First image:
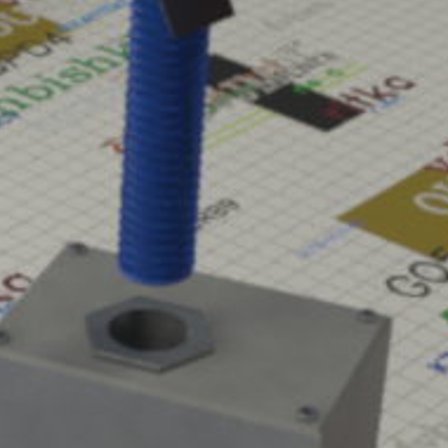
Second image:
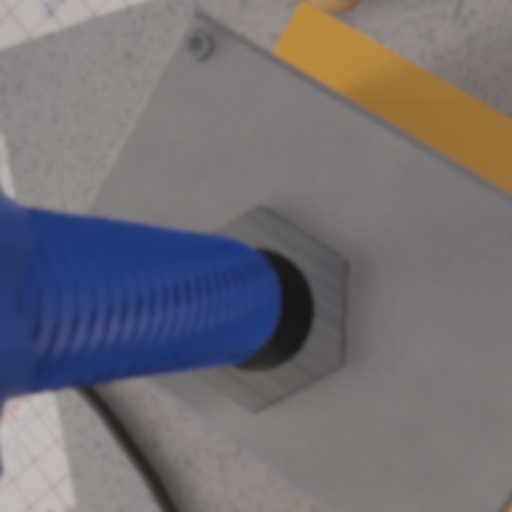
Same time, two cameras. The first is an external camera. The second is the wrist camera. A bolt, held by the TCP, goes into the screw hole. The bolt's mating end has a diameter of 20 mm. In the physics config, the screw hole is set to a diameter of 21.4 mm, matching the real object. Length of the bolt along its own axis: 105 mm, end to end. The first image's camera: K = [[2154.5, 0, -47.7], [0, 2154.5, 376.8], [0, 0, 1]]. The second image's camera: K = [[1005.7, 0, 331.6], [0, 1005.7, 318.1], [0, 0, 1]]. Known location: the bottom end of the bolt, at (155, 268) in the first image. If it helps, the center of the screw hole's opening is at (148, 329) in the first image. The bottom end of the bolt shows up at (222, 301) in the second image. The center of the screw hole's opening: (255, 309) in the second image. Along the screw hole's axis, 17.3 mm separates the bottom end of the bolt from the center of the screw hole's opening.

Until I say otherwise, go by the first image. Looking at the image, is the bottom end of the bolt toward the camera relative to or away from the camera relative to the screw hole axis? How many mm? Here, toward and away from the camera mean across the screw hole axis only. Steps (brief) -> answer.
The first image: leading end at (155, 268), screw hole at (148, 329)
The second image: leading end at (222, 301), screw hole at (255, 309)
Let g be the gap along the axis, d the offset away from the first image's camera, and s the offset to the right in the first image
s ≈ 0.8 mm
In the first image it looks 15.6 mm out along the axis: 0.85 g + 0.52 d = 15.6
In the second image it looks -1.4 mm across the axis (down is positive): -0.97 d + 0.24 s = -1.4
Solving: g = 17.3 mm, d = 1.6 mm
Final answer: away, 1.6 mm

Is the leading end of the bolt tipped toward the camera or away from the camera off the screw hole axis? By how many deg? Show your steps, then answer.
If it were straight, the bolt would be seen about 60° from end-on
It's seen about 60° from end-on
Its rear end leans 60 - 60 = 0°
Final answer: 0 degrees

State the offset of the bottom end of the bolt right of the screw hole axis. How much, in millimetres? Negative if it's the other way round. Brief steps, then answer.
Leading end at (155, 268), screw hole at (148, 329)
Gap along the axis ≈ 17.3 mm
Pushed straight in, it lands at (152, 326)
Its miss has a component of 3.3 px right
Scale that way ≈ 3.91 px/mm
Offset = 3.3 / 3.91 = 0.8 mm
Final answer: 0.8

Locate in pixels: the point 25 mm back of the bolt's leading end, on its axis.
(160, 180)

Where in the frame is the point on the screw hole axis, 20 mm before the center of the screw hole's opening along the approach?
(152, 261)

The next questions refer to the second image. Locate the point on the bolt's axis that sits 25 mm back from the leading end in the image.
(149, 301)

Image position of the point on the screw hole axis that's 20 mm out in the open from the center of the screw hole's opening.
(208, 310)

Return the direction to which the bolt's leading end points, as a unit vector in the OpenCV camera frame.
[0.28, -0.02, 0.96]

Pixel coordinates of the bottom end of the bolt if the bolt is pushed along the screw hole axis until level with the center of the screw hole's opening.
(261, 301)
